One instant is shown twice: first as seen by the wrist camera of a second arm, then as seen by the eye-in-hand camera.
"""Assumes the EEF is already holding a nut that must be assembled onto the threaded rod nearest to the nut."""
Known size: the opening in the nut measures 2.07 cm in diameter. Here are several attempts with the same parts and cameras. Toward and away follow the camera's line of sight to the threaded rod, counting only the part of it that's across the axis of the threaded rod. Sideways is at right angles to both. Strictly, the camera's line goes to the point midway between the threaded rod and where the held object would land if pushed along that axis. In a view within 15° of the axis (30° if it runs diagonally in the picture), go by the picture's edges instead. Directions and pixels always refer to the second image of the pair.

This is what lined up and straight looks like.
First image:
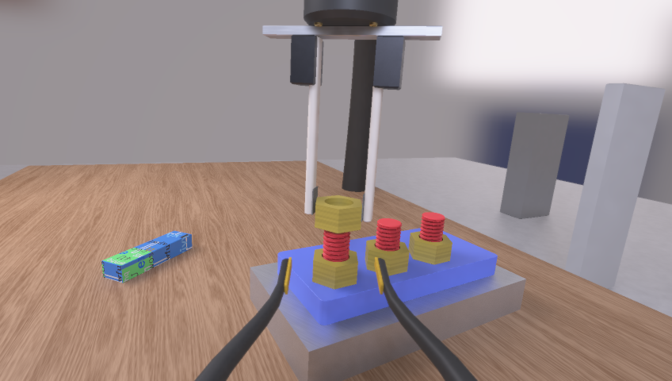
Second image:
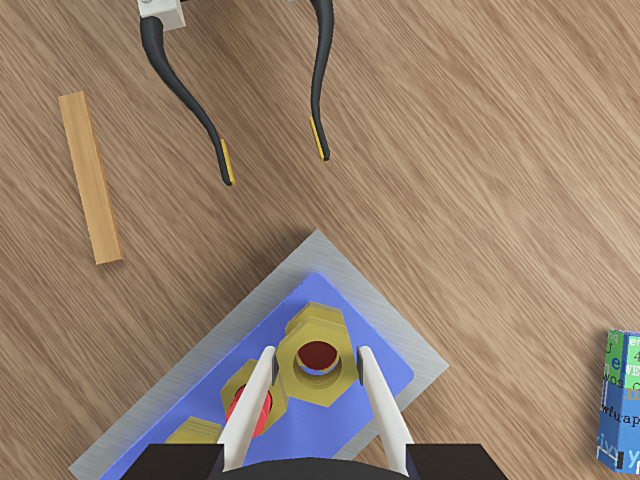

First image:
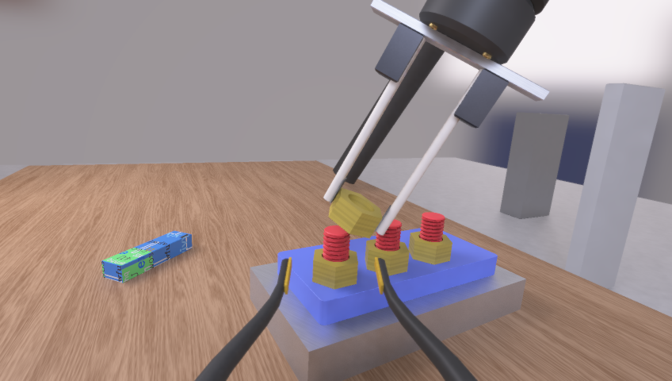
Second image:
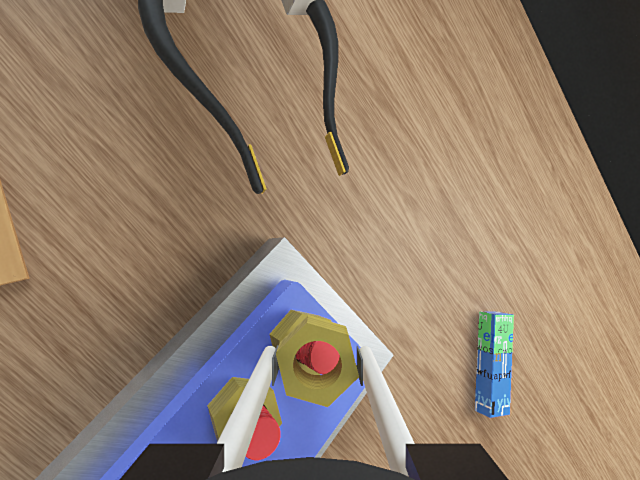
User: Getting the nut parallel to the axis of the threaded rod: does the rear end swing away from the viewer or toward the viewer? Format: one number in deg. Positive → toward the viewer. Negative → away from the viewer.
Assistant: -22

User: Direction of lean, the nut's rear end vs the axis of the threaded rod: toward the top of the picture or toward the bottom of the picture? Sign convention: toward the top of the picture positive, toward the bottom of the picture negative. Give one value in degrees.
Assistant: -15

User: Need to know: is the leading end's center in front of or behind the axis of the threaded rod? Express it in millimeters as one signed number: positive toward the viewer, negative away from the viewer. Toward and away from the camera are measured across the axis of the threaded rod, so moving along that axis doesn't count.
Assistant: +10.0

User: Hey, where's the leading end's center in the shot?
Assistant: (317, 353)

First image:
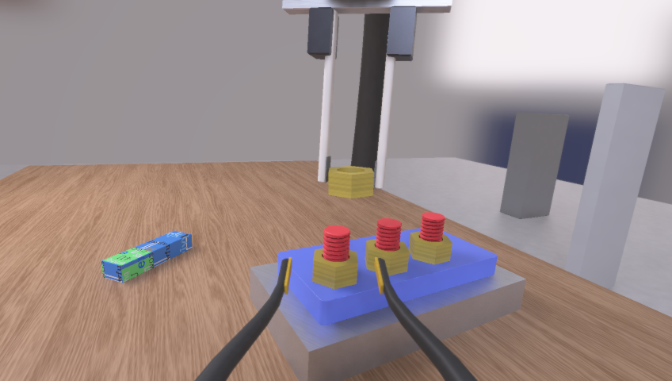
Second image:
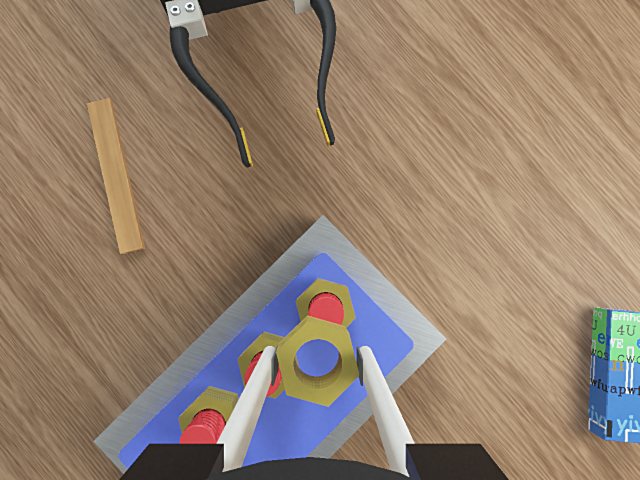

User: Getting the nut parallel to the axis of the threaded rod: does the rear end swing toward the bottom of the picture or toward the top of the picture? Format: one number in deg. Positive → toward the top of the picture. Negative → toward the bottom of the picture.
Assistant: 0

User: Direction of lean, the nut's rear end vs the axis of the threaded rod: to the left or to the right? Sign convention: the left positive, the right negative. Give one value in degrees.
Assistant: -2

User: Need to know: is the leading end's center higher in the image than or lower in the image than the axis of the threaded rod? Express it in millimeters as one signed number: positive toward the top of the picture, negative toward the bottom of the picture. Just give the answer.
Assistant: -14.6

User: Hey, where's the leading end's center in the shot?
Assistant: (316, 353)

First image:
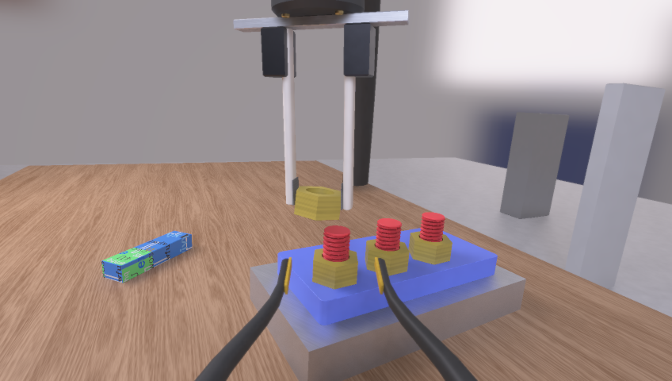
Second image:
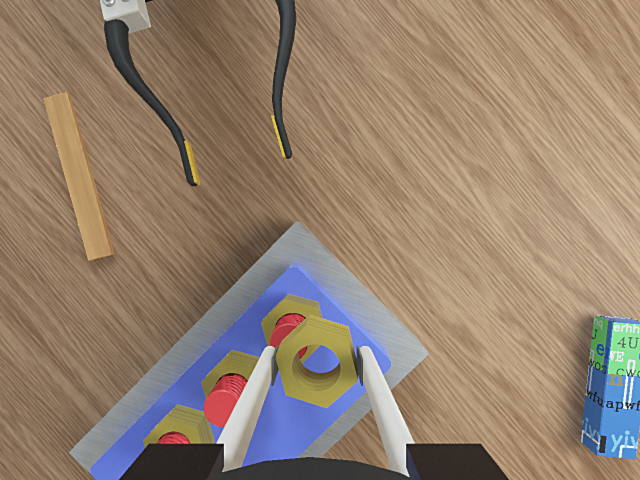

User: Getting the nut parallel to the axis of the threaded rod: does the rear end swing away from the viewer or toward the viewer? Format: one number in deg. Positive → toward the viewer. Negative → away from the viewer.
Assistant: +4

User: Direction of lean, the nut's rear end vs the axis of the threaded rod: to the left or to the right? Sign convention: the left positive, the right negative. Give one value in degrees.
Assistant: +2

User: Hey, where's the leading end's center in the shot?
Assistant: (319, 351)

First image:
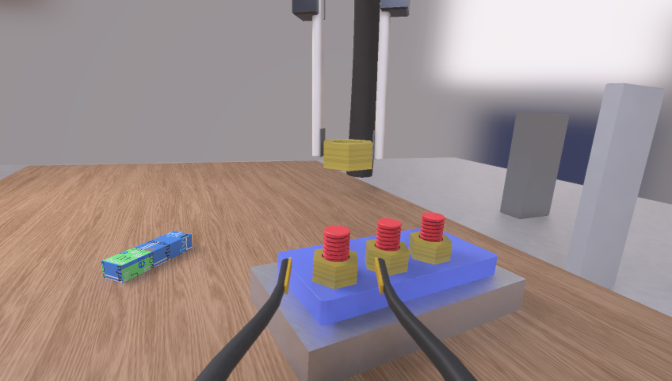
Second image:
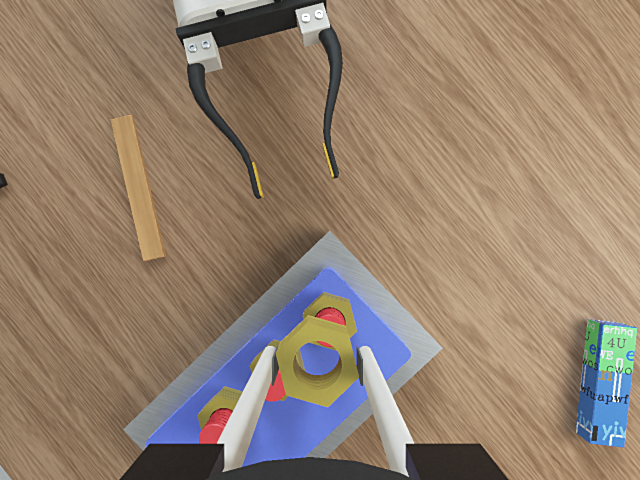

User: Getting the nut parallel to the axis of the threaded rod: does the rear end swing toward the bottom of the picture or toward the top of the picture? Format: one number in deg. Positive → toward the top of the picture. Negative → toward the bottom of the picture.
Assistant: 0

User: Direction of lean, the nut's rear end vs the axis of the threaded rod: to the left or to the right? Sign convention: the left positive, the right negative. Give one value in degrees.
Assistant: -2

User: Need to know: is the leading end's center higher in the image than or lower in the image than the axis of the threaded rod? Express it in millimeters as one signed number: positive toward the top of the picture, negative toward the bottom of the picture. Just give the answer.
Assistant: +1.2

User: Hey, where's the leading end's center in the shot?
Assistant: (317, 353)

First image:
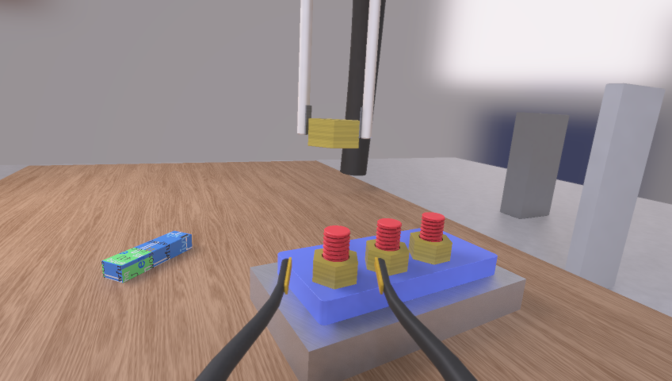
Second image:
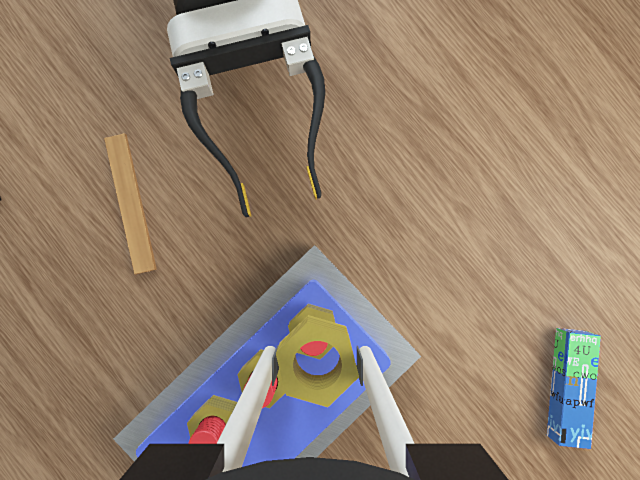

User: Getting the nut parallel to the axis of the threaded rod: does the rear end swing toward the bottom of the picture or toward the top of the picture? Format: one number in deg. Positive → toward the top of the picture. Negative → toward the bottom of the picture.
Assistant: +1

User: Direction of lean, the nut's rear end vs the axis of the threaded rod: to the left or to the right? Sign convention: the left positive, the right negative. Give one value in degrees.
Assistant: -1

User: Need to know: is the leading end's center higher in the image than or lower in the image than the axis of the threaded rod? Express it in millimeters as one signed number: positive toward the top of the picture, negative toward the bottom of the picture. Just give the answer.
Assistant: +9.4

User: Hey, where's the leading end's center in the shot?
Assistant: (317, 353)
